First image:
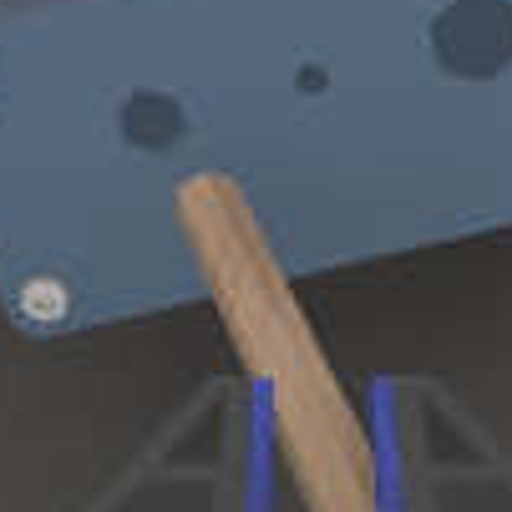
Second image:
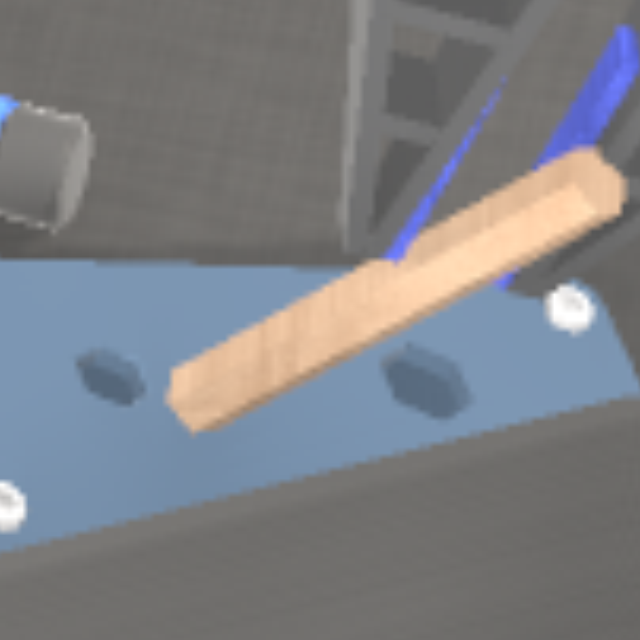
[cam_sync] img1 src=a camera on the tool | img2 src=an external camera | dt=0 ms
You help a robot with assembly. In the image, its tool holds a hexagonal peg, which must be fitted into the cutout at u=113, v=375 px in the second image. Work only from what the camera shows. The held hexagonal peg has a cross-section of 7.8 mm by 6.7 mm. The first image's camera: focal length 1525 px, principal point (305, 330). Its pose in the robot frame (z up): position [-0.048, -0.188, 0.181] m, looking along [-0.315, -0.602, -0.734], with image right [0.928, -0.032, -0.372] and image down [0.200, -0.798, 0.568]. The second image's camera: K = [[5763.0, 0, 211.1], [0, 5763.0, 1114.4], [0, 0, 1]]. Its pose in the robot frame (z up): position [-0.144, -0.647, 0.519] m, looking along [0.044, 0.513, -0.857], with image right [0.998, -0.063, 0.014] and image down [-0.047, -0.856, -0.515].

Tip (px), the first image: (205, 197)
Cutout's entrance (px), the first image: (151, 121)
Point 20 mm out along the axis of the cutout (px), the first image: (134, 199)
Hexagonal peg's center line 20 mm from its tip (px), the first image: (261, 314)
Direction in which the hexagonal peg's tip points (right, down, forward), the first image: [-0.34, -0.67, 0.66]
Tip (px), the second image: (194, 400)
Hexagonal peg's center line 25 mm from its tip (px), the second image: (362, 309)
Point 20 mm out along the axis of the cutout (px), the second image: (185, 243)
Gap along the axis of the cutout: 5.6 mm
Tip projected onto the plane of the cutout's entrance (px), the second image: (173, 436)
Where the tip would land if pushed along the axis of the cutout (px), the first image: (208, 176)
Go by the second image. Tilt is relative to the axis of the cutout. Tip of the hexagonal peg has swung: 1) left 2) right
1
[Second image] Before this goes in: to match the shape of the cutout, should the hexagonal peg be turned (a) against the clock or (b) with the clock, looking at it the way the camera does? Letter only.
a
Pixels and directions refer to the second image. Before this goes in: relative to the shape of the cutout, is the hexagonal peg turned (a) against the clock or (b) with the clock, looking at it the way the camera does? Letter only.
b
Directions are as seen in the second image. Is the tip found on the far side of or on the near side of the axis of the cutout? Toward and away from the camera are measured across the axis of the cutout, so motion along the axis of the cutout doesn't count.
Near side
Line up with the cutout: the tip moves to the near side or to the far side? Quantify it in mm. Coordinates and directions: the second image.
Far side, 3.7 mm
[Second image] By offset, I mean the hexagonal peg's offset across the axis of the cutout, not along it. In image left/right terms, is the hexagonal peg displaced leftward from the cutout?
No
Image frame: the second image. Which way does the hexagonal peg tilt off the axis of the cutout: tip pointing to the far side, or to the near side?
Far side
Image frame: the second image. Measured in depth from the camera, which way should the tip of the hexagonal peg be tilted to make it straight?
Toward the camera
